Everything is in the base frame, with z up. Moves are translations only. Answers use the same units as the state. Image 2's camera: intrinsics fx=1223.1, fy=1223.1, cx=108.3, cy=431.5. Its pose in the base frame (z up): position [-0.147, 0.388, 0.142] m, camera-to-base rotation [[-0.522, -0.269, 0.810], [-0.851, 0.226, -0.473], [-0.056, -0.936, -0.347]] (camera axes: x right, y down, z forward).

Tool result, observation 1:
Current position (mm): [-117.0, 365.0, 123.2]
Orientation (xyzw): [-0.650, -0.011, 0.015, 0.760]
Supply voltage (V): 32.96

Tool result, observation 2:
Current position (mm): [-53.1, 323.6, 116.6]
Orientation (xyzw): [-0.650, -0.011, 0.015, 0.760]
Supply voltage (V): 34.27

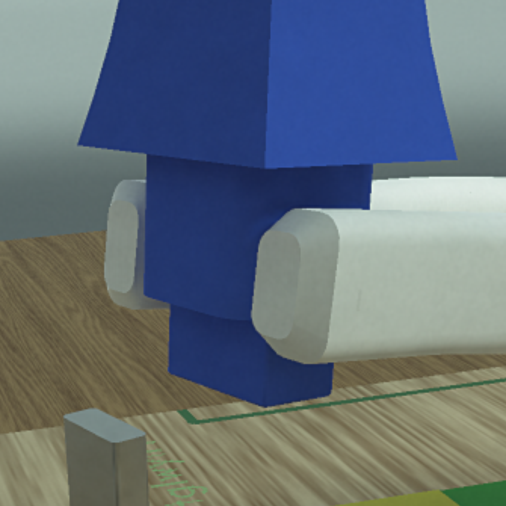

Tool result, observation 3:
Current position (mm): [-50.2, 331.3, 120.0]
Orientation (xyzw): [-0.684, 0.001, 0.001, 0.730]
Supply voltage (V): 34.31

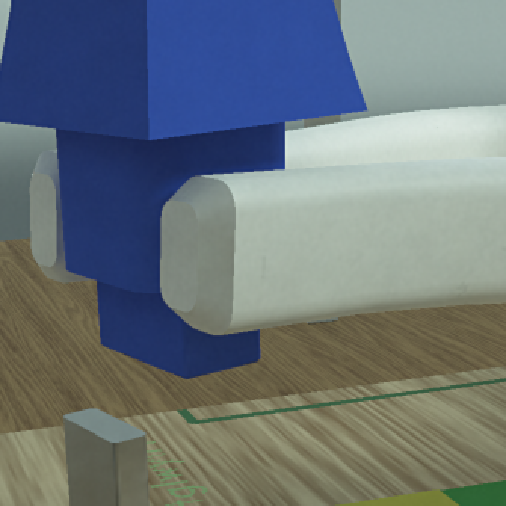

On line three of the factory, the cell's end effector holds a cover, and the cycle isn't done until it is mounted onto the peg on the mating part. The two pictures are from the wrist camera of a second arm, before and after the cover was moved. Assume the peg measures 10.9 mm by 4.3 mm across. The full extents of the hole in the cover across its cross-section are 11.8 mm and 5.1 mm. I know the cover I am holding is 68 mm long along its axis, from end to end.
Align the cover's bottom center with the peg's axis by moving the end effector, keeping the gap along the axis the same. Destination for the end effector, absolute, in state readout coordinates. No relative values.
[-40.7, 334.7, 120.0]
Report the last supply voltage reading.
34.31 V
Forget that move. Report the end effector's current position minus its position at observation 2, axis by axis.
[2.9, 7.7, 3.4]
